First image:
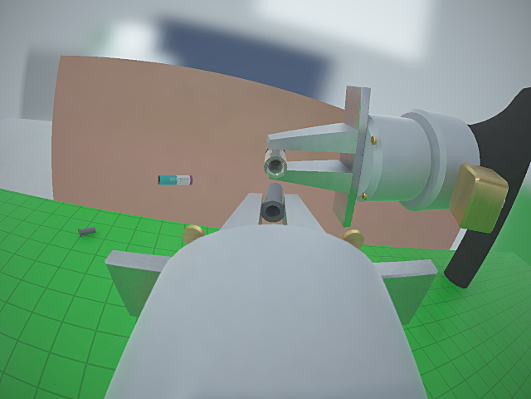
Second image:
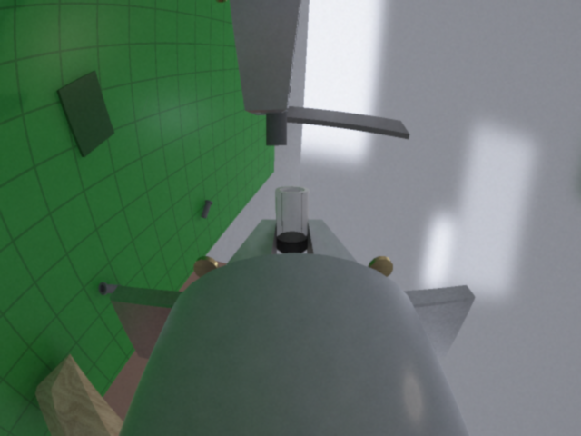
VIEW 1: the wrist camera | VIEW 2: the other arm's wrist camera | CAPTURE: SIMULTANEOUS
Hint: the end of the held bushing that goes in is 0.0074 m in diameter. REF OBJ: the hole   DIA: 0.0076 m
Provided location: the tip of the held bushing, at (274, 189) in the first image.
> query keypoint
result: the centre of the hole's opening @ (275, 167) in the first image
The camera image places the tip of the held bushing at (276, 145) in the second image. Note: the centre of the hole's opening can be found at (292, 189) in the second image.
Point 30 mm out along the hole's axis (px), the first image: (275, 191)
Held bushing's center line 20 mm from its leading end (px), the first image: (272, 210)
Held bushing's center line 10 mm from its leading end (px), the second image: (276, 117)
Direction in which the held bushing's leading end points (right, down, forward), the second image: [0.00, 0.96, 0.28]
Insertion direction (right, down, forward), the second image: [0.00, 0.95, 0.31]
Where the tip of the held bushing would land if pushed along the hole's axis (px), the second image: (276, 189)
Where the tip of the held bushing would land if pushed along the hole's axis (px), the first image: (274, 177)
